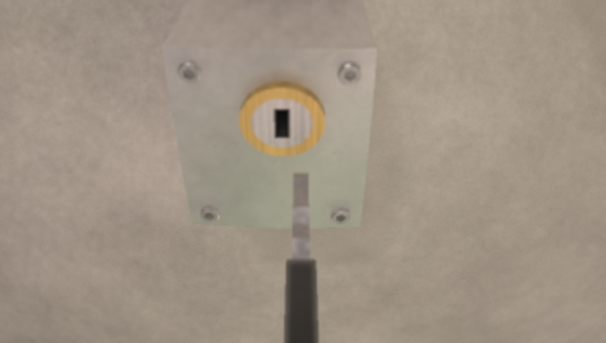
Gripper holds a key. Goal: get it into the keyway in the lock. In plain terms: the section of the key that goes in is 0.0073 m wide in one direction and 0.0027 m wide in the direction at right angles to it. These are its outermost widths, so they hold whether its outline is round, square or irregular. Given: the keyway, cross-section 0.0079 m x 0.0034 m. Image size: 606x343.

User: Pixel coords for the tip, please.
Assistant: [300, 177]
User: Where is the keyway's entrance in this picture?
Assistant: [282, 123]
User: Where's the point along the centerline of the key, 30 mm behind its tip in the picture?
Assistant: [301, 313]
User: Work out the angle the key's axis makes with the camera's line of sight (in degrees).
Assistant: 42.9°
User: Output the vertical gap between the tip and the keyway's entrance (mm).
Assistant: 17.0 mm
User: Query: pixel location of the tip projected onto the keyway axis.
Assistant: [279, 176]
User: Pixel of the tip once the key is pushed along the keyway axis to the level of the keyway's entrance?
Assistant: [300, 124]
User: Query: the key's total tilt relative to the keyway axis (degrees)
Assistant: 0.3°
